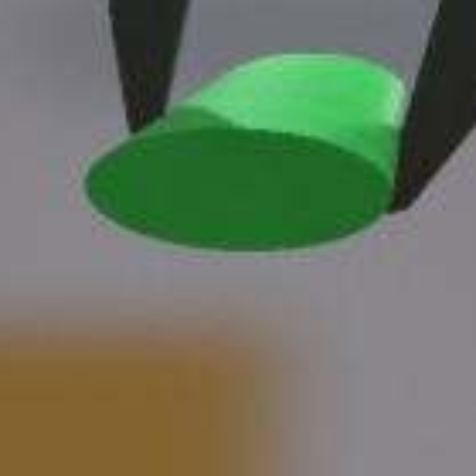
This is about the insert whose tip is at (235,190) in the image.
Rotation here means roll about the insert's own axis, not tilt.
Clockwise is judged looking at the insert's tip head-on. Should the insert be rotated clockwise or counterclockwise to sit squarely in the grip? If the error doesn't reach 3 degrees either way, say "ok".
Clockwise
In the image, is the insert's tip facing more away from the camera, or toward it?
Toward
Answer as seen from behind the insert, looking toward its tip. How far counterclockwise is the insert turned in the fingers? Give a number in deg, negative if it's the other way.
-13.4
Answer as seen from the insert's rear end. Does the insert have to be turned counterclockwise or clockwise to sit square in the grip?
Counterclockwise
